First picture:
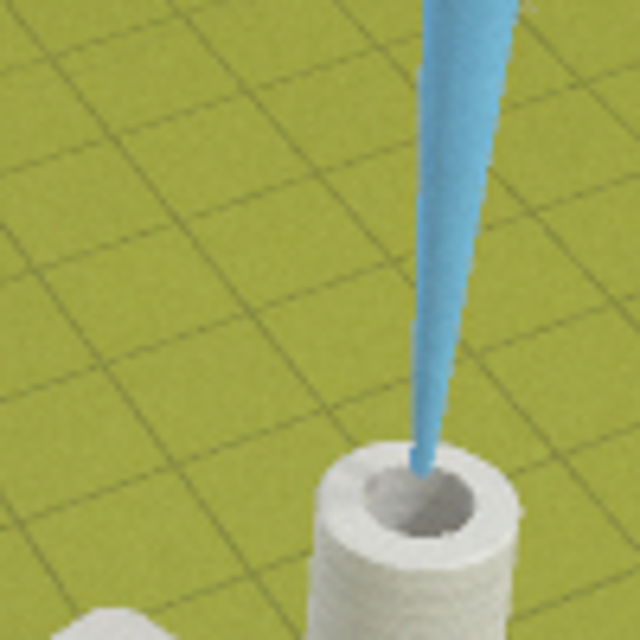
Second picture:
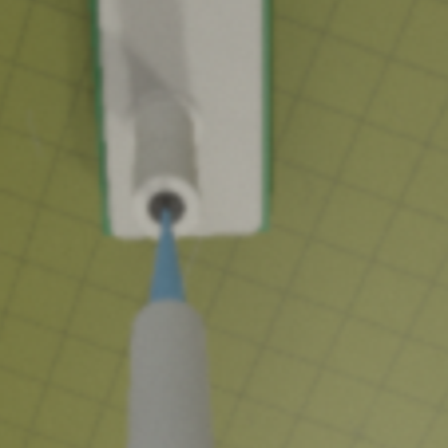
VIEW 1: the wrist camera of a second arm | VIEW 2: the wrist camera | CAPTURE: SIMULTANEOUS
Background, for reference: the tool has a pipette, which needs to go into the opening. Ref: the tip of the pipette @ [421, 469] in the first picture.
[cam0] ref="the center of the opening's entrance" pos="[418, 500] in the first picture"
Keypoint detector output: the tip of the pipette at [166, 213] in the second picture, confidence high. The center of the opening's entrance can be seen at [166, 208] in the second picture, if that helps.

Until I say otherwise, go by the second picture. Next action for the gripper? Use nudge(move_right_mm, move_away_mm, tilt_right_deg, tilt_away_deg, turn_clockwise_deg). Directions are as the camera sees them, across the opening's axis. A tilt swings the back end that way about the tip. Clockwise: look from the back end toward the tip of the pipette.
nudge(0.0, 0.0, 0, 0, 0)
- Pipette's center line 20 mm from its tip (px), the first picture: [445, 243]
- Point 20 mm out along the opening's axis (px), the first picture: [441, 276]
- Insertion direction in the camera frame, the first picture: [-0.04, 0.83, 0.56]
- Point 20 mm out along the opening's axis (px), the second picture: [167, 245]
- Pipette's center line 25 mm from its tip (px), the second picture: [167, 262]
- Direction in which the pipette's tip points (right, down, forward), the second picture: [-0.02, -0.42, 0.91]
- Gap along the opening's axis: 0.29 cm
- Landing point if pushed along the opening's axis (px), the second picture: [166, 208]
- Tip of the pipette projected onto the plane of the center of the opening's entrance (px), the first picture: [418, 500]
